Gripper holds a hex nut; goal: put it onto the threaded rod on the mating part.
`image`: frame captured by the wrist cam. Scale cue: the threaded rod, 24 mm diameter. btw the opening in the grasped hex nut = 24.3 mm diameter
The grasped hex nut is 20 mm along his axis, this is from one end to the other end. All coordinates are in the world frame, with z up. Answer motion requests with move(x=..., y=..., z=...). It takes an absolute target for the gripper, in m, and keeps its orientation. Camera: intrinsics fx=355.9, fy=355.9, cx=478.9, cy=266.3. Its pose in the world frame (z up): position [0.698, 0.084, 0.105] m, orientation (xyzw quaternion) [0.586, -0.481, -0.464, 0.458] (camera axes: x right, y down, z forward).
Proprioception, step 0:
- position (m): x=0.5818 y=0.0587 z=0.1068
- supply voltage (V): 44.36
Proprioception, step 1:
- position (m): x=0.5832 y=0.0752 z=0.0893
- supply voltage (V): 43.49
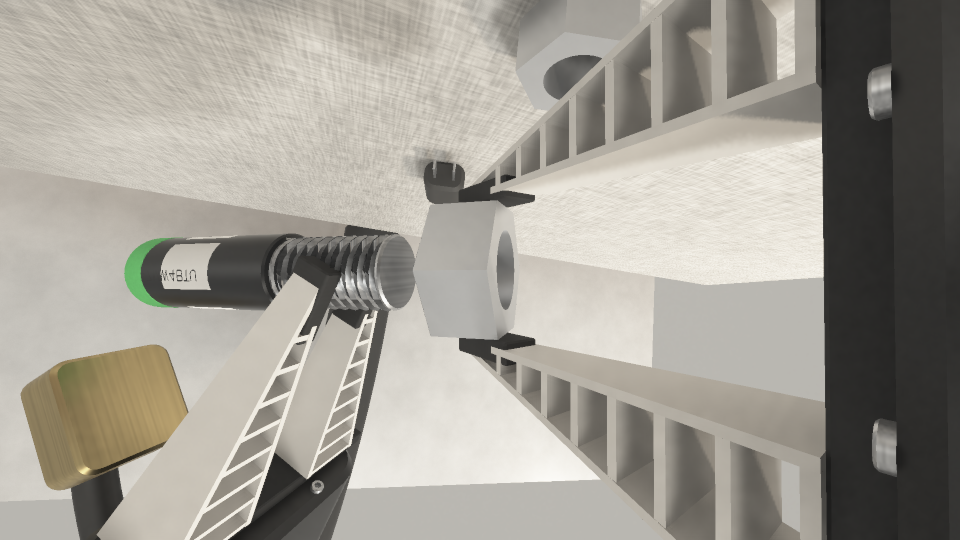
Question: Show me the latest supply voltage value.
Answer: 43.49 V
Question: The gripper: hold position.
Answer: move(x=0.5832, y=0.0752, z=0.0893)
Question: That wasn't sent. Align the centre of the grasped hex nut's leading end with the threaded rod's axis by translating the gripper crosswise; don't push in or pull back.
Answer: move(x=0.5920, y=0.0788, z=0.0915)
